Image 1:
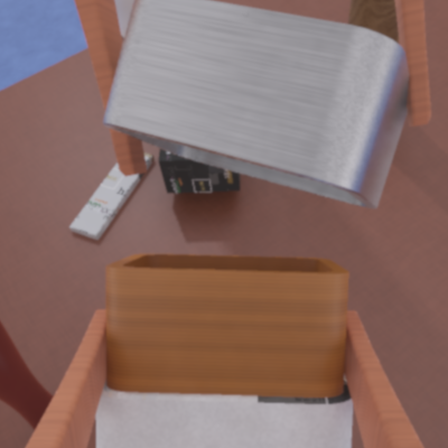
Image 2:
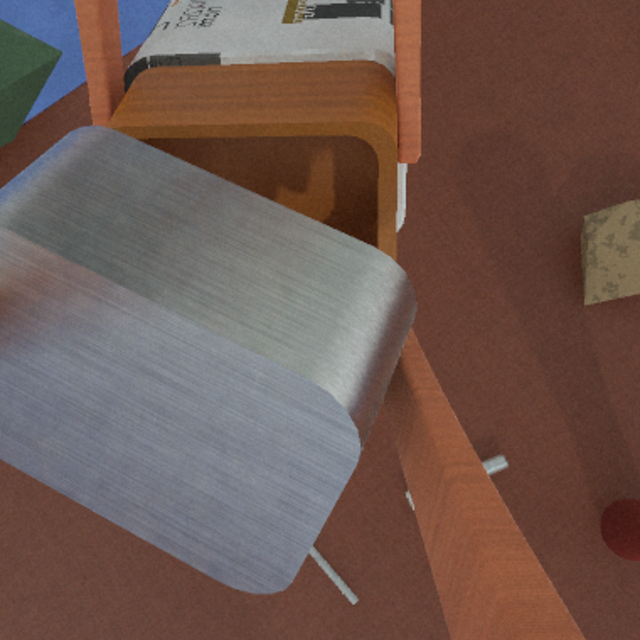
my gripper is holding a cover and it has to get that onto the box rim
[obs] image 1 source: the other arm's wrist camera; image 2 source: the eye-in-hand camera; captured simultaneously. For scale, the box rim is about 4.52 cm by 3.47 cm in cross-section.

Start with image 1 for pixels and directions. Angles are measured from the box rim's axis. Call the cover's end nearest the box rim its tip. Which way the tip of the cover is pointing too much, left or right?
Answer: It points too much to the left.
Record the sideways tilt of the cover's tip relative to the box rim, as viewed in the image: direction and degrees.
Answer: Left, 15°
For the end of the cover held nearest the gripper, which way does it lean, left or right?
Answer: right
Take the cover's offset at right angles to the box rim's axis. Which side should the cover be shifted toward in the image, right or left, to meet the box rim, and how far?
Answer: Left, 3.1 mm
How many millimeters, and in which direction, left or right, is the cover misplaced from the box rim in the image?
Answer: 3.1 mm, right
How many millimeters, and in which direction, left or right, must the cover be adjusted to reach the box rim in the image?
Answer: 3.1 mm, left
